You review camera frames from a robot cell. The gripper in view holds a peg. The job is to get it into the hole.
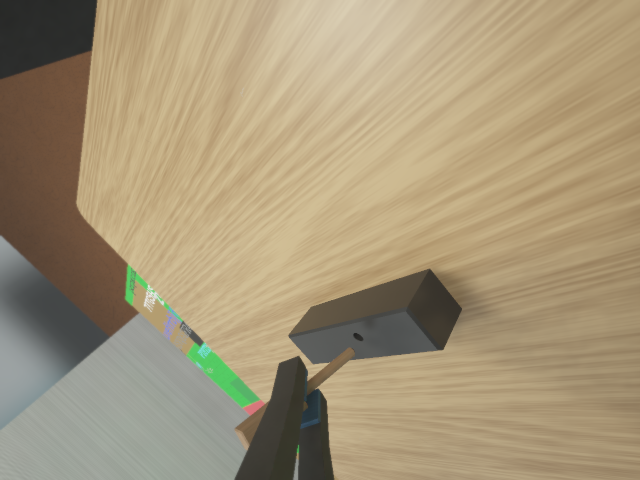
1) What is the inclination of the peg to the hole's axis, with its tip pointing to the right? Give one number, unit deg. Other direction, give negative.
15
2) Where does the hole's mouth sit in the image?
(358, 337)
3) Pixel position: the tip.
(352, 350)
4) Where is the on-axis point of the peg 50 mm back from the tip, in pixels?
(261, 426)
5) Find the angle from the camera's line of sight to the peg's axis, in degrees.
62 degrees
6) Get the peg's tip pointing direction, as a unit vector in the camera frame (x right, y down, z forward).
[0.73, -0.41, 0.55]
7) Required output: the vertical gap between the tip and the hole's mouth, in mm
7.7 mm
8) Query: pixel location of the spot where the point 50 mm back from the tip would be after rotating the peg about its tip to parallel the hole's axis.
(285, 453)
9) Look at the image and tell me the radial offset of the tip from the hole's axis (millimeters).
1.4 mm
